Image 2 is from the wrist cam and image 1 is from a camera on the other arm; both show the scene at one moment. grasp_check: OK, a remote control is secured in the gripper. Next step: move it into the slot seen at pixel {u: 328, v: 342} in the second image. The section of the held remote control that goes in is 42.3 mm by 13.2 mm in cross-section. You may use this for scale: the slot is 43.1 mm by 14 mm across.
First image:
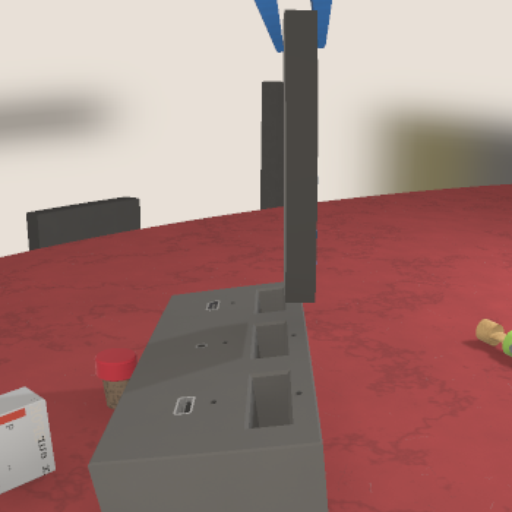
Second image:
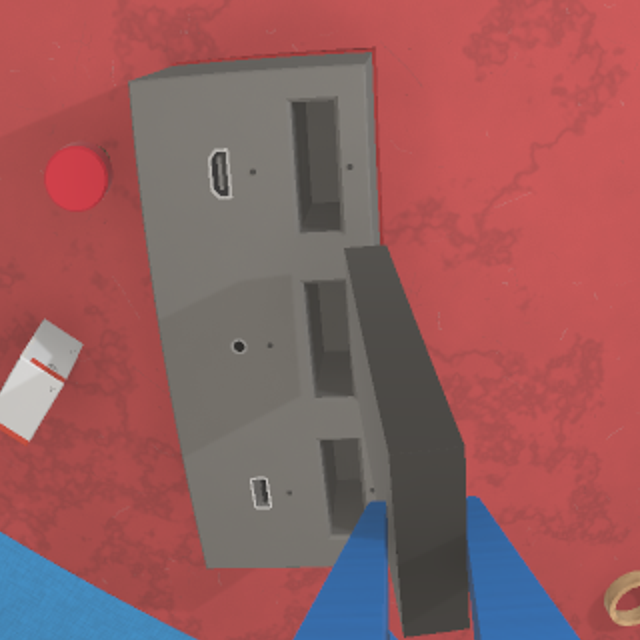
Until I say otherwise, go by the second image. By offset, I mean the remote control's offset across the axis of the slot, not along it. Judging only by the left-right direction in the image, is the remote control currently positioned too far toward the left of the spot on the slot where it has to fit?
No
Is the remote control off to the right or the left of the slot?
It's off to the right.
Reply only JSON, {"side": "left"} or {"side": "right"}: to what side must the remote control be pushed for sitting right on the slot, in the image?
{"side": "left"}
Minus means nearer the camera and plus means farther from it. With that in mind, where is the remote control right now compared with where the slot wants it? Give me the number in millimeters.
-20.4 mm
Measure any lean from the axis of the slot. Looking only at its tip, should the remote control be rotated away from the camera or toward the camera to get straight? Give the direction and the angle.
Toward the camera, 2°
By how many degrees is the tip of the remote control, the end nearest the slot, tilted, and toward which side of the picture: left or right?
7° to the left
